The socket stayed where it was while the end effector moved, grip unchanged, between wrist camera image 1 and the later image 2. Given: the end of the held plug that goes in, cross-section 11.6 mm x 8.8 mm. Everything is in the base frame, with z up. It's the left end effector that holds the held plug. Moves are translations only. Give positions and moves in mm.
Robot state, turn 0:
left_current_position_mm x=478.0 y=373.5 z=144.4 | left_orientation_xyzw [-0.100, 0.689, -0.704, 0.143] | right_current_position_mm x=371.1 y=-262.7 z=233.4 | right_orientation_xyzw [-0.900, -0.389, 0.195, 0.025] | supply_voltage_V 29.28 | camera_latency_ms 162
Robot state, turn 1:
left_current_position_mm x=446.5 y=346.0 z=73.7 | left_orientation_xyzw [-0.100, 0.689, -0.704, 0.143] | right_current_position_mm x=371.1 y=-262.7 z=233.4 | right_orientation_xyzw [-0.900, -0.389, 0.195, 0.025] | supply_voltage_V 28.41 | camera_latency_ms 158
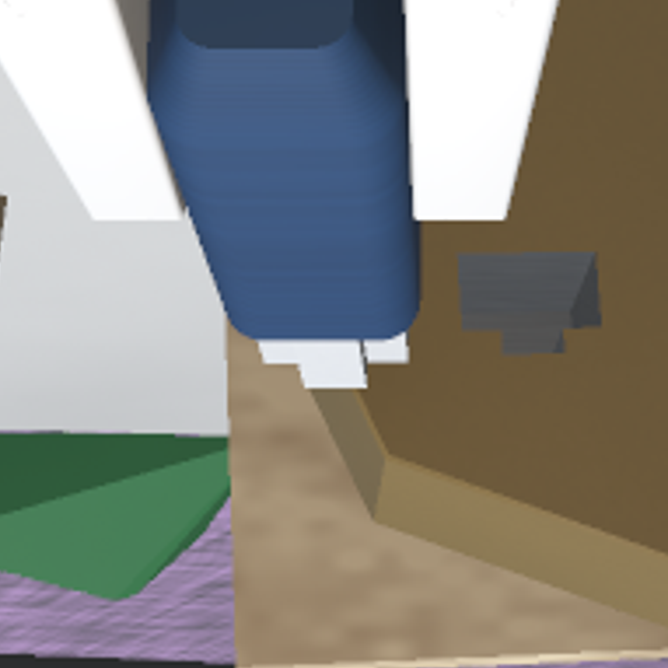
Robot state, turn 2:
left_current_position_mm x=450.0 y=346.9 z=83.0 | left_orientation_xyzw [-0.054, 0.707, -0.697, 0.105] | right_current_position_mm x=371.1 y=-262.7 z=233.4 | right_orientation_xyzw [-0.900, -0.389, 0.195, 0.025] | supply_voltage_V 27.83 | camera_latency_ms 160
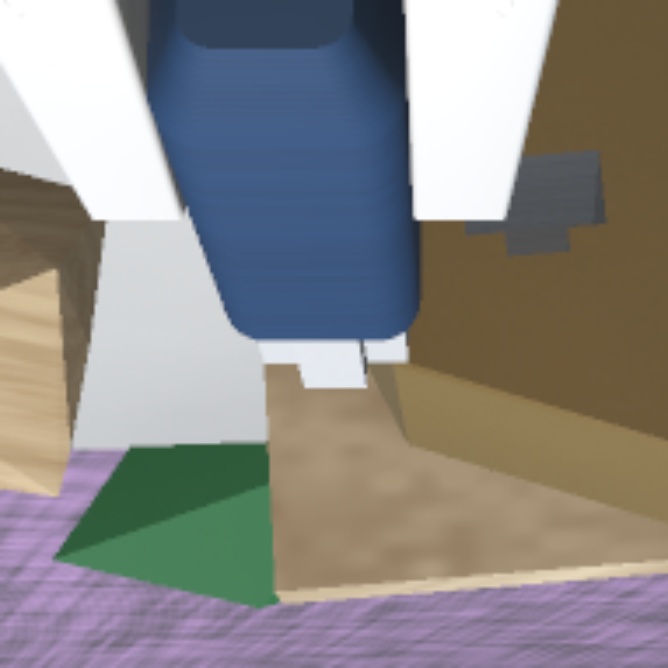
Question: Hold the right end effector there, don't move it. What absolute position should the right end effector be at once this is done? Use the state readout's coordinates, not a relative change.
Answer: x=371.1 y=-262.7 z=233.4
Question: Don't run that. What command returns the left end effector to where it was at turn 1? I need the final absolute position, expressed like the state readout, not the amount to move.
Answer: x=446.5 y=346.0 z=73.7
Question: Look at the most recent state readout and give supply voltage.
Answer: 27.83 V
